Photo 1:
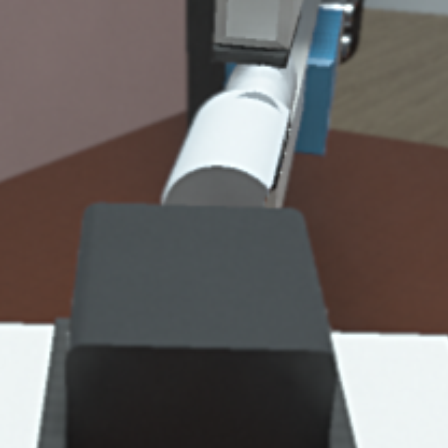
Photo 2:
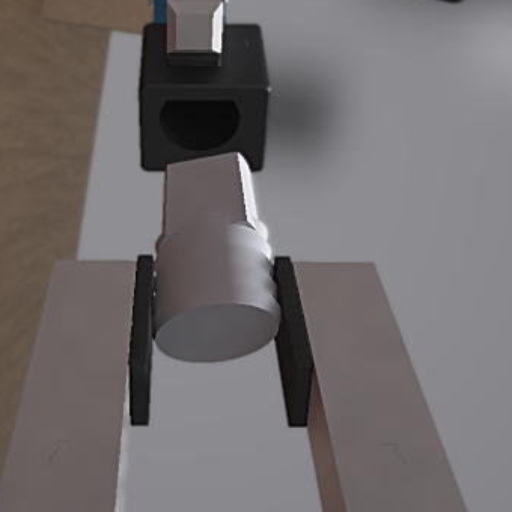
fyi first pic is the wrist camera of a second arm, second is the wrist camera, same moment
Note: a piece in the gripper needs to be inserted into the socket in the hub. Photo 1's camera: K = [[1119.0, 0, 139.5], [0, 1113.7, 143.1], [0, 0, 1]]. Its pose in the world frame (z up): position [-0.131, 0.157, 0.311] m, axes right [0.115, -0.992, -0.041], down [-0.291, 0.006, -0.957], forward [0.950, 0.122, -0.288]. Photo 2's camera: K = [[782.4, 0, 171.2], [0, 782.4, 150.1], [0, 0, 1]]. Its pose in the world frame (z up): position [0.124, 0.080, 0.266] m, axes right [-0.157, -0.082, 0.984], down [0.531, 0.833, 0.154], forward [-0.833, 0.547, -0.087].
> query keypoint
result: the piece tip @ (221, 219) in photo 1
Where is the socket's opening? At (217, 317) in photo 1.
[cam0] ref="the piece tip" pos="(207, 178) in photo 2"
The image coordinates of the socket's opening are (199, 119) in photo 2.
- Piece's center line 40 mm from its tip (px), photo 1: (258, 99)
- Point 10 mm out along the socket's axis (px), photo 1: (213, 269)
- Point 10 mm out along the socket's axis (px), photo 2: (200, 149)
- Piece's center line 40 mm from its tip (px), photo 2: (215, 315)
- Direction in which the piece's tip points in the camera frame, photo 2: [0.01, -0.46, 0.89]
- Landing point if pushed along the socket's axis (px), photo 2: (204, 113)
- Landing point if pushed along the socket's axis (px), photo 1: (231, 310)

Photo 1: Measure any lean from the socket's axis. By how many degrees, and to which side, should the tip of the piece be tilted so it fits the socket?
11.3° to the right

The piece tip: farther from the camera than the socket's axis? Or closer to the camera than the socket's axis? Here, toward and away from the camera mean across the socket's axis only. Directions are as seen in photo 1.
Closer

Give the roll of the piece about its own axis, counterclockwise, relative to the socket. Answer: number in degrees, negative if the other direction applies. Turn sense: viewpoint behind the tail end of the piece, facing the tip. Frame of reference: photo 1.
12.3

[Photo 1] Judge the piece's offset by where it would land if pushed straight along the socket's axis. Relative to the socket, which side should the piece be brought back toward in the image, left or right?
Left

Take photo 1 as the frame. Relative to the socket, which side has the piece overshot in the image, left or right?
Right

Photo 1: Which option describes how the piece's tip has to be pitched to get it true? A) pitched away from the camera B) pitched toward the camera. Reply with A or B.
A

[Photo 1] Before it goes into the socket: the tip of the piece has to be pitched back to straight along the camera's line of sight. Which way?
Away from the lens

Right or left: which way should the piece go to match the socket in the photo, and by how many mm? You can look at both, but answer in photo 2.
Left, 1.0 mm
